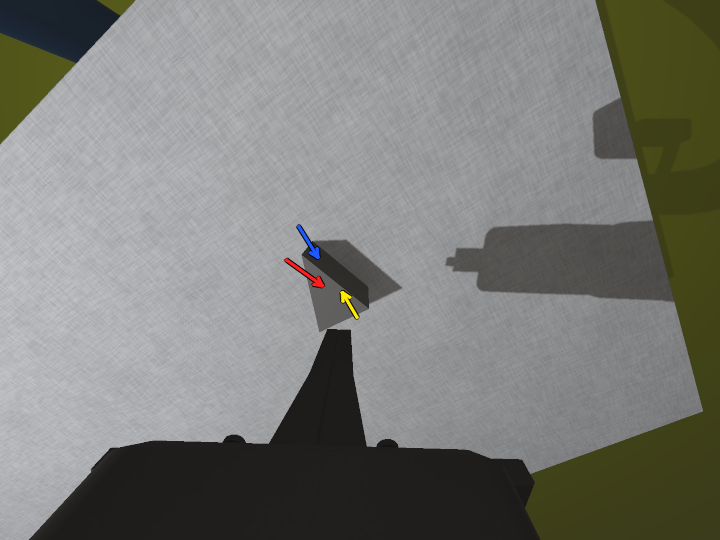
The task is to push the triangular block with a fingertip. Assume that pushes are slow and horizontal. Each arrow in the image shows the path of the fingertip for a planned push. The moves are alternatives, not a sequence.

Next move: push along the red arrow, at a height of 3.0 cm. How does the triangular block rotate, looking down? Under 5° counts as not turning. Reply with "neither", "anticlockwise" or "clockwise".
clockwise

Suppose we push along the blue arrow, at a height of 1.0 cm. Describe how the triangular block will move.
It slides along with almost no turn.
